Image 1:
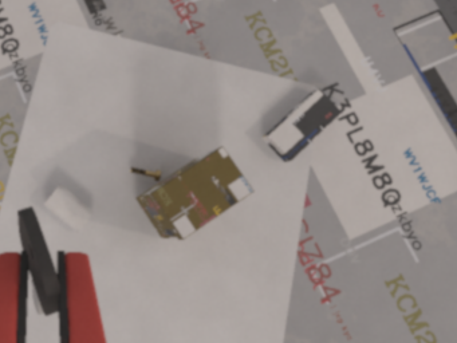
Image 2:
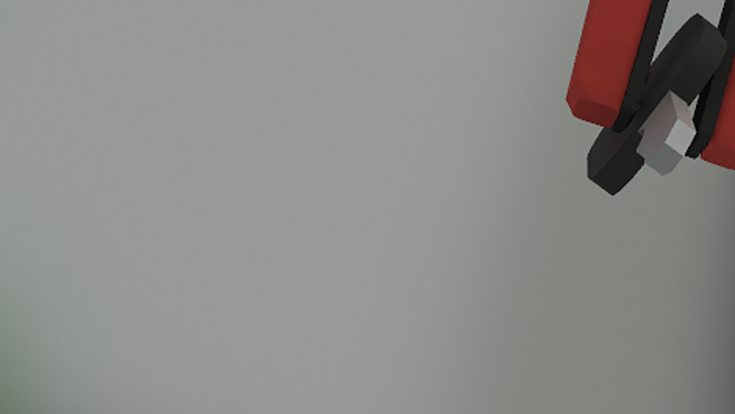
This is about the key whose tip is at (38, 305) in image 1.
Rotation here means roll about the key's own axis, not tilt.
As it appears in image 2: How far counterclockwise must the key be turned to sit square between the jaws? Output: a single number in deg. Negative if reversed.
18.5
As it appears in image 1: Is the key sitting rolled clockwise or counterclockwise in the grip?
counterclockwise
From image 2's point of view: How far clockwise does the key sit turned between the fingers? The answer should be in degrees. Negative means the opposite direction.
18.5
